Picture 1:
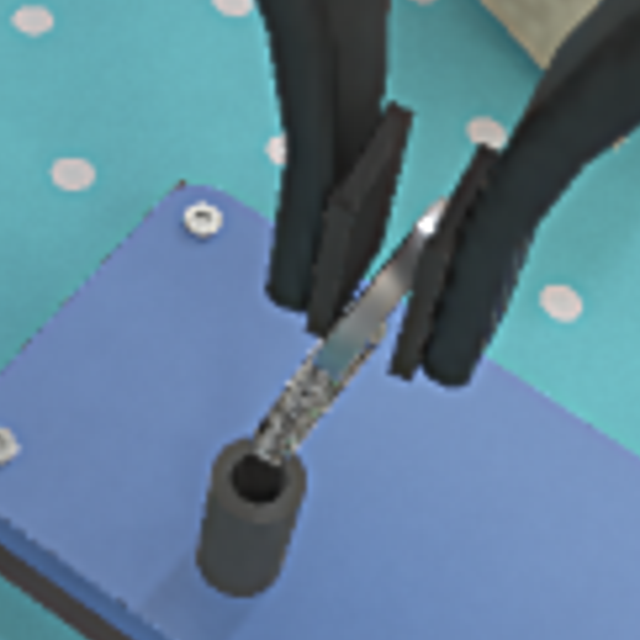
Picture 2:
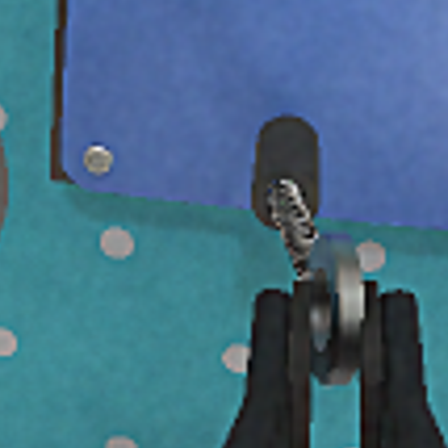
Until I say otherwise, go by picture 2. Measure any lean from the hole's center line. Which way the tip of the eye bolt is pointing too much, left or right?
It points too much to the left.

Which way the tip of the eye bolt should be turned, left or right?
It should be turned to the right.

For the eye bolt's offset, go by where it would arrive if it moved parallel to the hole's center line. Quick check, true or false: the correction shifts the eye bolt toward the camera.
False

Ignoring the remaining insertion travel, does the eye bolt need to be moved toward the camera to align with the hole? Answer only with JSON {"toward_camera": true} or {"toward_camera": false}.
{"toward_camera": false}

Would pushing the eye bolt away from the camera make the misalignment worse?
No

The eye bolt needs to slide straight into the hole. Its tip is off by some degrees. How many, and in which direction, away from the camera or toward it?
3 degrees, away from the camera.

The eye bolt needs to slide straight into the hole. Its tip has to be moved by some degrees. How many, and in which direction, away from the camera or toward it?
3 degrees, toward the camera.

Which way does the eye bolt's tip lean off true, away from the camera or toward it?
Away
